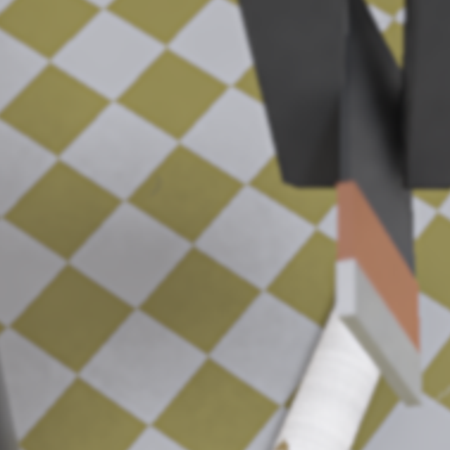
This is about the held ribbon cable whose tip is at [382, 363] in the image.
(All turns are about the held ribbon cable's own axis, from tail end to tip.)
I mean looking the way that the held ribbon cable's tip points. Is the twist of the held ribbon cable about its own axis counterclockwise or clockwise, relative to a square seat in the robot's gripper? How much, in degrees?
clockwise, 18°

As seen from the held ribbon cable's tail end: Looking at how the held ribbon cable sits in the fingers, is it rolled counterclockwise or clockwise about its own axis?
clockwise
